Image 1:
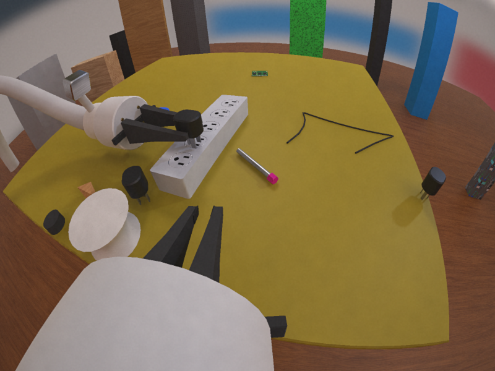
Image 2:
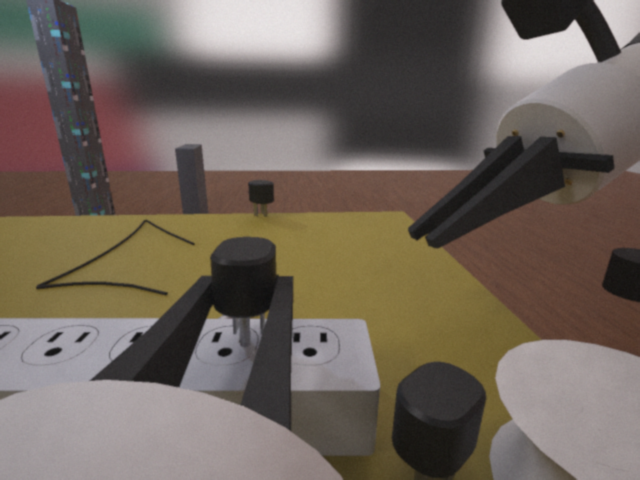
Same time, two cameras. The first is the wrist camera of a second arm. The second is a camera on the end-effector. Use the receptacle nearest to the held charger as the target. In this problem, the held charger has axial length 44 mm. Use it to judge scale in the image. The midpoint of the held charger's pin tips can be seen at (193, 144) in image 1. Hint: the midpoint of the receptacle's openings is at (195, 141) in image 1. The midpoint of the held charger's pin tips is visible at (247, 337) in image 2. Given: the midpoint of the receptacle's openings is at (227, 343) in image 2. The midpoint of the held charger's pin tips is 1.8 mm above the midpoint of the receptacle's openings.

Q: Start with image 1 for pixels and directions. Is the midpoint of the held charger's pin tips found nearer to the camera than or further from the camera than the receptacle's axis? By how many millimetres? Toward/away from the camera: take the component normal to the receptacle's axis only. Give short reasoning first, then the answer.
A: Image 1: lower end at (193, 144), receptacle at (195, 141)
Image 2: lower end at (247, 337), receptacle at (227, 343)
Let g be the gap along the axis, d the offset away from image 1's camera, and s the offset to the right in image 1
s ≈ -3.6 mm
In image 1 it looks -3.1 mm out along the axis: 0.83 g + 0.56 d = -3.1
In image 2 it looks 9.0 mm across the axis (right is positive): -0.92 d - 0.4 s = 9.0
Solving: g = 1.8 mm, d = -8.2 mm
Final answer: nearer, 8.2 mm

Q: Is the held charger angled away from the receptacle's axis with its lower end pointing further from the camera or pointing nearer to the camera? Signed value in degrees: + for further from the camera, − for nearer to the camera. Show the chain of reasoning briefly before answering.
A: If it were straight, the held charger would be seen about 56° from end-on
It's seen about 53° from end-on
Its upper end leans 56 - 53 = 3° nearer to the camera, so its lower end points further from the camera
Final answer: +3

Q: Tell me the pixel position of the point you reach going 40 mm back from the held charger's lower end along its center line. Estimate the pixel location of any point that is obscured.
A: (187, 117)

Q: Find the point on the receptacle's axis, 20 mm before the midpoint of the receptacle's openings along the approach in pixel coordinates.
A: (192, 128)

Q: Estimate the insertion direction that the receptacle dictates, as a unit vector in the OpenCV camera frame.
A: [0.05, 0.67, 0.74]

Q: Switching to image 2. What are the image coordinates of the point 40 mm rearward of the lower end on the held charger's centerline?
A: (244, 256)

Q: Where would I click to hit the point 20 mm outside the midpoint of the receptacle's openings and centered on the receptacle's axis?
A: (224, 305)

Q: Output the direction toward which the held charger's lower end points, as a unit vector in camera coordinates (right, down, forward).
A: [-0.03, 0.95, 0.32]

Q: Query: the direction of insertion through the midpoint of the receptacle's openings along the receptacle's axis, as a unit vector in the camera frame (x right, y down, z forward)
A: [-0.01, 0.94, 0.35]

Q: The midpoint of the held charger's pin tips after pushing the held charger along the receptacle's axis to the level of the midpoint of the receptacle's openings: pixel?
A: (247, 340)

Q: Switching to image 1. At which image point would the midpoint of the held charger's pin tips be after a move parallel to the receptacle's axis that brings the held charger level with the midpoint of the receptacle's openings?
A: (193, 145)

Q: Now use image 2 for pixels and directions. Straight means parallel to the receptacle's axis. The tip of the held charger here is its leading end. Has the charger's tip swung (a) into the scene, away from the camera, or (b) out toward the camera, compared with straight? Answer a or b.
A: b

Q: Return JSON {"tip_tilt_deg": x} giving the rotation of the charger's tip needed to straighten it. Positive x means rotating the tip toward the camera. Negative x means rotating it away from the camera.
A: {"tip_tilt_deg": -2}
